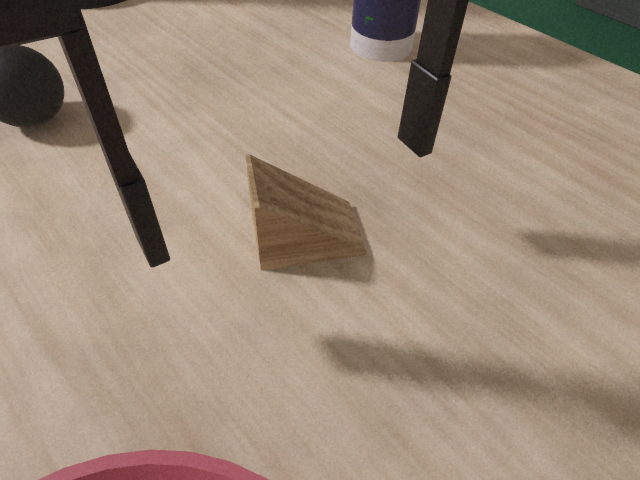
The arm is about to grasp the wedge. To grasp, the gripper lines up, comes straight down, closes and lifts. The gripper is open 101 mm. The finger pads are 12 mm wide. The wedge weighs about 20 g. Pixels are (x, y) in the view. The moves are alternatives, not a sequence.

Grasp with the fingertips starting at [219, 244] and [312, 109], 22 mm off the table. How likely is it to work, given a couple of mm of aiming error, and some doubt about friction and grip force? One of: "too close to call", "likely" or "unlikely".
unlikely

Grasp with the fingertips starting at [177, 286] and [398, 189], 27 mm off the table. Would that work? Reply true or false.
false

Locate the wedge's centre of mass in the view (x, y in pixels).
[292, 218]
